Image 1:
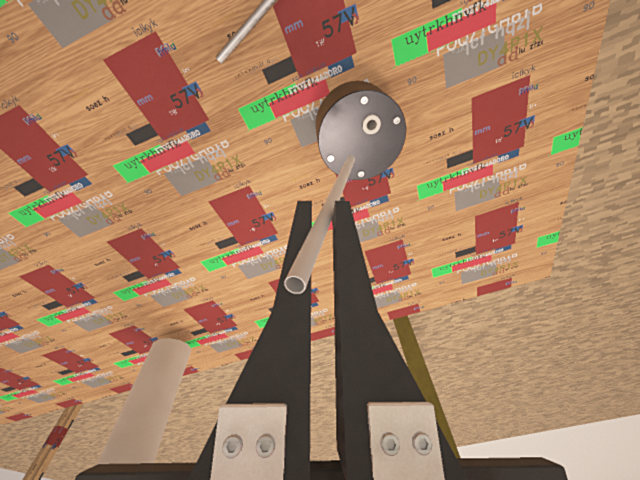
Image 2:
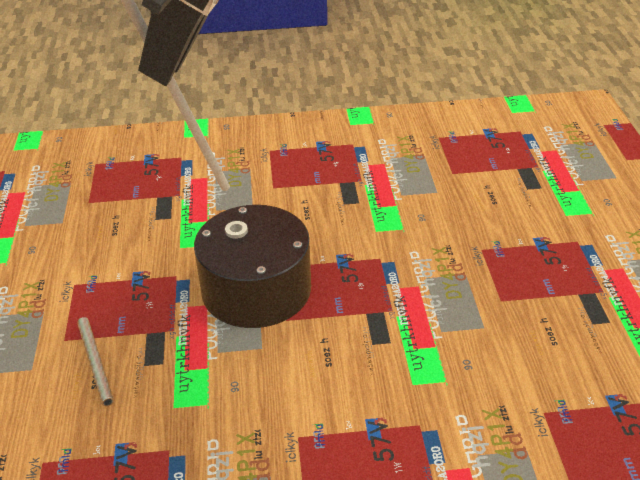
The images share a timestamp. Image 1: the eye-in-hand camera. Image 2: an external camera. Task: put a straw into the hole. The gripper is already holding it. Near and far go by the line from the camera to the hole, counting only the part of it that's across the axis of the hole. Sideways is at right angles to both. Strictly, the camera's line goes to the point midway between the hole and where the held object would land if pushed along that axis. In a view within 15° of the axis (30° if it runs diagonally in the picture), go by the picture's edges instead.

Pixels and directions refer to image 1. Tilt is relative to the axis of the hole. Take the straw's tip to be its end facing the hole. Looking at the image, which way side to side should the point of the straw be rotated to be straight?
Left
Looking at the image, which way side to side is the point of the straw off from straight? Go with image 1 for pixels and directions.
Right
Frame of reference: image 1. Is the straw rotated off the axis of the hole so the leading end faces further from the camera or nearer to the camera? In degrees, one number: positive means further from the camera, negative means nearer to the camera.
+16
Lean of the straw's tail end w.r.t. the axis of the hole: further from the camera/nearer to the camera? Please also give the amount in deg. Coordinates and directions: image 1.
Nearer, 16°
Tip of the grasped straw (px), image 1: (350, 159)
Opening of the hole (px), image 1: (371, 125)
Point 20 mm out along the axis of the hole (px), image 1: (376, 132)
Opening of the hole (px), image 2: (236, 228)
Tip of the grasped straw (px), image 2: (225, 187)
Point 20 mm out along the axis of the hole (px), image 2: (233, 206)
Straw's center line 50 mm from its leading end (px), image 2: (198, 135)
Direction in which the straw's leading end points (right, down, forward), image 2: [0.24, 0.58, 0.78]
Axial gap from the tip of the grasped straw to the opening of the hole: 58 mm
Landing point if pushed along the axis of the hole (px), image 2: (233, 253)
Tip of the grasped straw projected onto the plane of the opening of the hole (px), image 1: (341, 134)
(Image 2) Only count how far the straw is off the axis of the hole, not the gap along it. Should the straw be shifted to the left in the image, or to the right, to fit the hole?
It should be shifted to the right.
